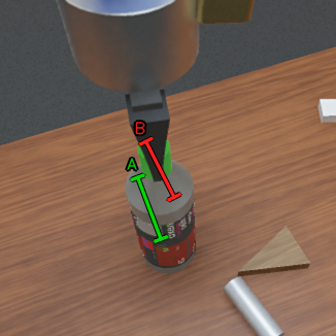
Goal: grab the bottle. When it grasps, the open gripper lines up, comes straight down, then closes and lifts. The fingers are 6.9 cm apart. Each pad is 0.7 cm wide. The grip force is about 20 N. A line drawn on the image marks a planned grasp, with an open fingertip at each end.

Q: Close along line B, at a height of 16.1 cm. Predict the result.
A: It's held firmly, and lifts cleanly.
